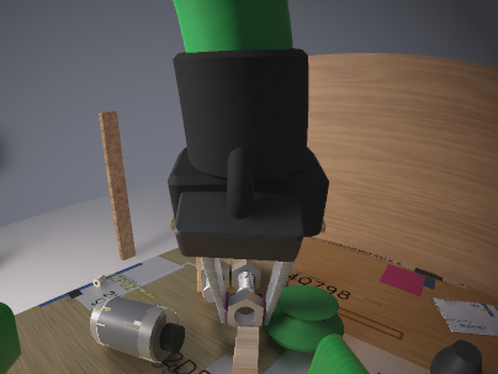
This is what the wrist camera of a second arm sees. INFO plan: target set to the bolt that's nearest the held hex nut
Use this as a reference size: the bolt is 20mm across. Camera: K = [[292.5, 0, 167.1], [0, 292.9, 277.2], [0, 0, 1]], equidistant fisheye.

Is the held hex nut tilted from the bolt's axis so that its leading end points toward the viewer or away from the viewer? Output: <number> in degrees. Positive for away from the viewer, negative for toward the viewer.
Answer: 0.0
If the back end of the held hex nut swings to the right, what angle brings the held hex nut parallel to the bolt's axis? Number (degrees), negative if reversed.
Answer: +0.4
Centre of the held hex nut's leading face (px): (245, 305)
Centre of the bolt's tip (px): (245, 295)
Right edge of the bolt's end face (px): (254, 295)
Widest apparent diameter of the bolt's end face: 18 px
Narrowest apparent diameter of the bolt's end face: 15 px
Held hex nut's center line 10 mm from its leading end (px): (245, 311)
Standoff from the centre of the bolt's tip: 18.9 mm
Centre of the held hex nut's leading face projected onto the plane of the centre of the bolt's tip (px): (245, 295)
